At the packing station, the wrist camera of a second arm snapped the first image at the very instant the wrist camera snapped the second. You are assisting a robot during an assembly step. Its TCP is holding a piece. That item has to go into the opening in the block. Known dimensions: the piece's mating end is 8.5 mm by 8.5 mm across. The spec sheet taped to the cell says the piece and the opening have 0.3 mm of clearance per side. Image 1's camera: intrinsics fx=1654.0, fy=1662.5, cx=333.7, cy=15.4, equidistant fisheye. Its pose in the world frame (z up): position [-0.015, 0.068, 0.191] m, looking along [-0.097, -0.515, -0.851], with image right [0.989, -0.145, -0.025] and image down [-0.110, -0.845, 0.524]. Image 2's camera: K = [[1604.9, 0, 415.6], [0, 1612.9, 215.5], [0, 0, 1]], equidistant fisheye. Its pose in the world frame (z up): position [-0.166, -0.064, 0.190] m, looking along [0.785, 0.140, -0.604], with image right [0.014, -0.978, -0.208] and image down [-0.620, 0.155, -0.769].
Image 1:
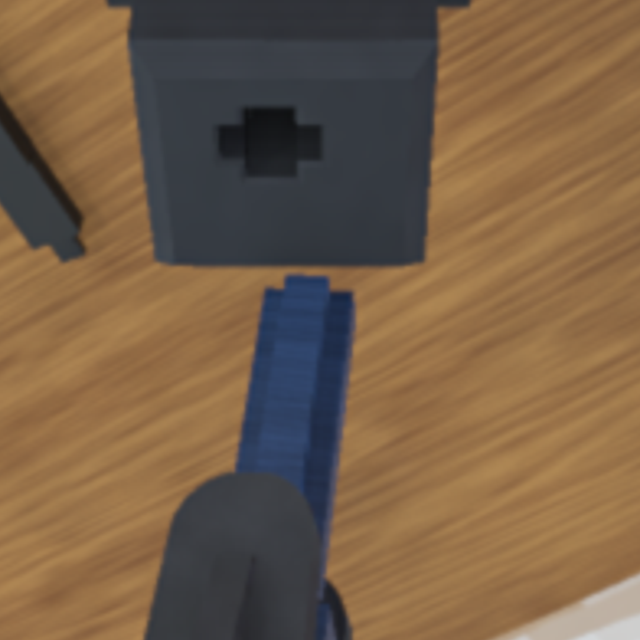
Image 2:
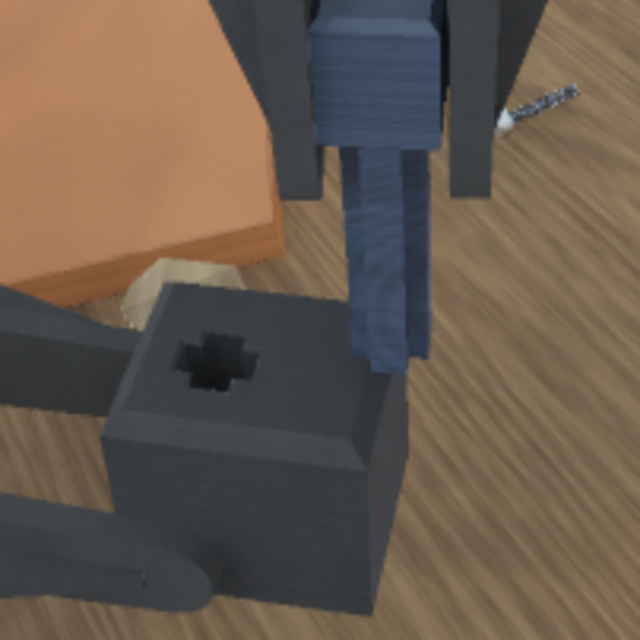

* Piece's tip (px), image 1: (310, 302)
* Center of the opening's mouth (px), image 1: (270, 146)
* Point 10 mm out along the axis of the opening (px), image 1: (267, 236)
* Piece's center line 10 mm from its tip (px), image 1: (298, 389)
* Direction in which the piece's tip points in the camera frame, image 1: [0.10, -0.69, 0.72]
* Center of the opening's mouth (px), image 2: (216, 358)
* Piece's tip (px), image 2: (392, 343)
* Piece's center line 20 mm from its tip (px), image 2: (387, 214)
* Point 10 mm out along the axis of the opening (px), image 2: (209, 291)
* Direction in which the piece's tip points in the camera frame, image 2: [0.01, 0.71, 0.70]
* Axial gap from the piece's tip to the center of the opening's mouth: 2 mm
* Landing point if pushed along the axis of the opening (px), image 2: (392, 358)
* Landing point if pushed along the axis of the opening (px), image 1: (311, 282)

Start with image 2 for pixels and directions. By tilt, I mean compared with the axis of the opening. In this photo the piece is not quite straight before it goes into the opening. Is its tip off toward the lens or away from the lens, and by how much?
Away from the lens, 6°

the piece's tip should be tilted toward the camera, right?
yes

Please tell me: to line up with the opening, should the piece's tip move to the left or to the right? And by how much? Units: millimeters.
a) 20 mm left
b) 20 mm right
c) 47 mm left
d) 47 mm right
a

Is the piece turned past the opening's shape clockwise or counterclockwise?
counterclockwise

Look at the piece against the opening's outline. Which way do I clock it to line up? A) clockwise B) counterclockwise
A

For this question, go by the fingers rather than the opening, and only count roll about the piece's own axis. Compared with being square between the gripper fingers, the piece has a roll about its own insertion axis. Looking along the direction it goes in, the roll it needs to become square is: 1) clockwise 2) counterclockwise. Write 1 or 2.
2

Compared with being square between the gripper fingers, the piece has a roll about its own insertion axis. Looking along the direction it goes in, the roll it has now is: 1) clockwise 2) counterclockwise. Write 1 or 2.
1
